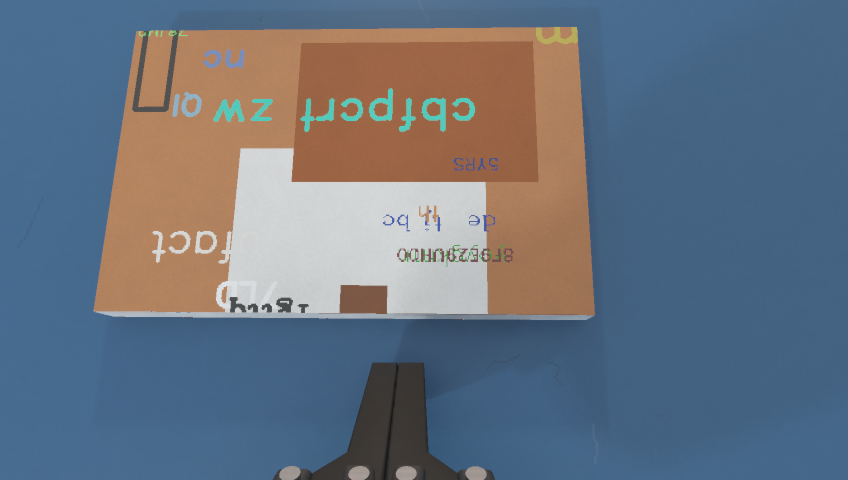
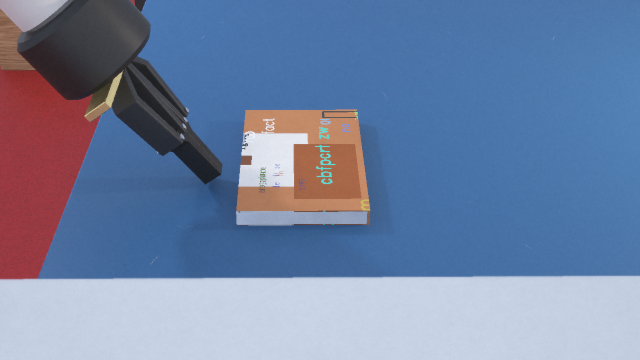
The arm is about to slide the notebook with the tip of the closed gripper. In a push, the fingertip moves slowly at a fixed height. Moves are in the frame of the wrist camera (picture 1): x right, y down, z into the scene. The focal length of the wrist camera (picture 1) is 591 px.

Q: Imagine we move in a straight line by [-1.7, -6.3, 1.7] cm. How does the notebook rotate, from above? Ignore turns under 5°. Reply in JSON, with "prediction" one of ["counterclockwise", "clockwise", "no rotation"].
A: {"prediction": "no rotation"}

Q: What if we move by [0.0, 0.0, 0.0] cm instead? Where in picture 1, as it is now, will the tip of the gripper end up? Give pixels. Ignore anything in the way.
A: [399, 385]

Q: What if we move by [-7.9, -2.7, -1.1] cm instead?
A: [116, 300]
